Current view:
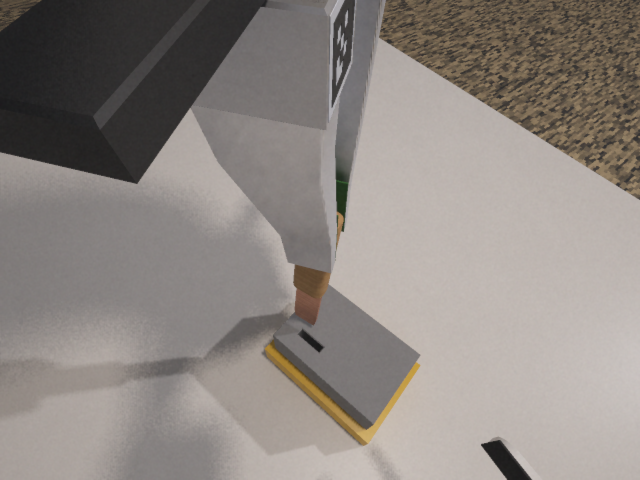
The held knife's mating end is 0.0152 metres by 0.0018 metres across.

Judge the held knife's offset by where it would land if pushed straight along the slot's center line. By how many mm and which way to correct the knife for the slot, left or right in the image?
3.9 mm right

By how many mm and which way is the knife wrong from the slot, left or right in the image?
3.9 mm left

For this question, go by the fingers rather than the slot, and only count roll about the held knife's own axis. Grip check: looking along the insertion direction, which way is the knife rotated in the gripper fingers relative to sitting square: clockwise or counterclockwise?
Clockwise

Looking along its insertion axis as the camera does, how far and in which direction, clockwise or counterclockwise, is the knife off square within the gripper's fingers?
It's 15.7° clockwise off square in the fingers.

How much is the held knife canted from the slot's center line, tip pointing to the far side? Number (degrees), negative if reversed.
-3.4

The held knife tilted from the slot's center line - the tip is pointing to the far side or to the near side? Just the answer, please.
Near side

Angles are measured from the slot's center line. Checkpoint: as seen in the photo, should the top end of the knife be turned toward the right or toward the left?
left

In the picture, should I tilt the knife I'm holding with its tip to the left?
No

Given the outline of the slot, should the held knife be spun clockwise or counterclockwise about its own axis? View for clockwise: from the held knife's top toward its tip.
Clockwise

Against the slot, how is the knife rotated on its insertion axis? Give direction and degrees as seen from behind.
Anticlockwise 9.1°

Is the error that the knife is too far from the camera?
Yes

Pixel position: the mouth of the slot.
(310,340)

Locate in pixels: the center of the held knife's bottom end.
(304,319)

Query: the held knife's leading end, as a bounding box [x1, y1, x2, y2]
[295, 313, 314, 325]

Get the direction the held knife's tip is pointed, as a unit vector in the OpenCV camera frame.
[-0.10, 0.60, 0.80]

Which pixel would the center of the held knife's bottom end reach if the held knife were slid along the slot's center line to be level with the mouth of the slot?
(304,323)
